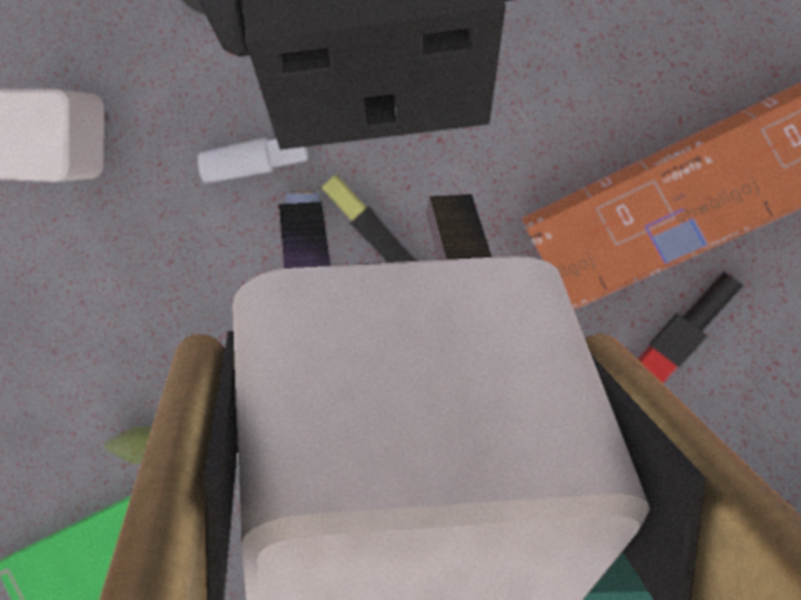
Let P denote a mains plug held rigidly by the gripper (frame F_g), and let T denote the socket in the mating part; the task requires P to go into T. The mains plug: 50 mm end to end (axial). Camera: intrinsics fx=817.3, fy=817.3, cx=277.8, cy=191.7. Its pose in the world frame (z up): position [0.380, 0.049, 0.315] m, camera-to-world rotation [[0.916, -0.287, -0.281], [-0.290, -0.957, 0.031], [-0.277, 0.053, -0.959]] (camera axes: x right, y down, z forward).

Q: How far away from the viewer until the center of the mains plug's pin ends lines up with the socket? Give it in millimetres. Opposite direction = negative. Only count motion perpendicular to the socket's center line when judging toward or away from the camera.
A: -4.6

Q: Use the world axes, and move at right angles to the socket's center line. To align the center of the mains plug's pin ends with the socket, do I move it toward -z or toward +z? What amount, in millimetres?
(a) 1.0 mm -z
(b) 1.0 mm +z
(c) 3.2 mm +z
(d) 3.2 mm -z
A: c

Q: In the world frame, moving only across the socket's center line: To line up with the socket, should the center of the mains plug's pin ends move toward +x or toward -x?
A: +x

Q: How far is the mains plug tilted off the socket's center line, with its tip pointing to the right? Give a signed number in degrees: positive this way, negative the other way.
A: -4

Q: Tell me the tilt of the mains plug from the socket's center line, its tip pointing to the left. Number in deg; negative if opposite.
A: 4

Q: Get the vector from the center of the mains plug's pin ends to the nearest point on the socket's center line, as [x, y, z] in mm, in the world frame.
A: [5.4, 1.2, 3.2]

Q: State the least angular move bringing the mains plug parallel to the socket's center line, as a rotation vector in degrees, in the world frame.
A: [15, -5, -6]

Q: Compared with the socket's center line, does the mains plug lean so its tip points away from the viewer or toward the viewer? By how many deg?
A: away, 16°

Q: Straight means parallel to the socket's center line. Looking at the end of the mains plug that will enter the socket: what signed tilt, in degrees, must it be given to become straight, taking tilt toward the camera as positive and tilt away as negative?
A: 16°

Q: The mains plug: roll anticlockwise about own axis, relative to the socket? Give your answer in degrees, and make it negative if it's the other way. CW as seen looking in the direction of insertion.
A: -10

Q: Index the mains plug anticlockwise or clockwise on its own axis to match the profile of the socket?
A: anticlockwise

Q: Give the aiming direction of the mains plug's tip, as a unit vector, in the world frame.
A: [-0.05, 0.73, -0.68]

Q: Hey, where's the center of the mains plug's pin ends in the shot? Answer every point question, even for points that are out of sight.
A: (368, 246)

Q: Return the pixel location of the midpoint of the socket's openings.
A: (378, 87)

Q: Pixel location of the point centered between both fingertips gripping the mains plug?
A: (396, 386)

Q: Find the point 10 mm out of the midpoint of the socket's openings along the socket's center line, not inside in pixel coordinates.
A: (385, 139)

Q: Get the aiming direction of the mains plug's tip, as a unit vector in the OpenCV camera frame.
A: [-0.07, -0.72, 0.69]

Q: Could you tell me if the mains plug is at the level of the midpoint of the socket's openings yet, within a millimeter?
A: no

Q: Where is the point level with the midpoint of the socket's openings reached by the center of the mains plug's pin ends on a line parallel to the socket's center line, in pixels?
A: (353, 105)

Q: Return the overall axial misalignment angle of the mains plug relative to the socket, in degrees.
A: 16°
